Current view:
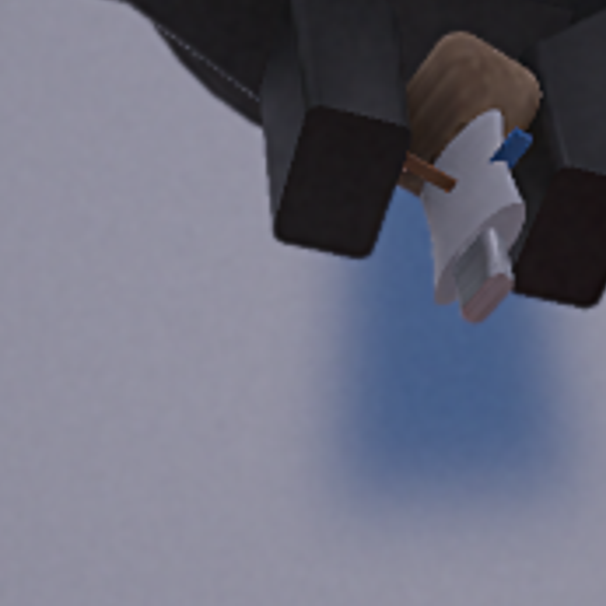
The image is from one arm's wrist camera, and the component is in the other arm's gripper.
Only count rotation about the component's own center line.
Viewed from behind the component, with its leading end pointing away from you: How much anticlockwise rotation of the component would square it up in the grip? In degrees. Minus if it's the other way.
-18
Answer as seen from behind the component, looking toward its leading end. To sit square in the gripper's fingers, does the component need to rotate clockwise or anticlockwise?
Clockwise
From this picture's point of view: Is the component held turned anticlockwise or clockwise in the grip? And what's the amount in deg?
Clockwise, 18°
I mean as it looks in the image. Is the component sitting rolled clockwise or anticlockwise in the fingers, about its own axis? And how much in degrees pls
Clockwise, 18°
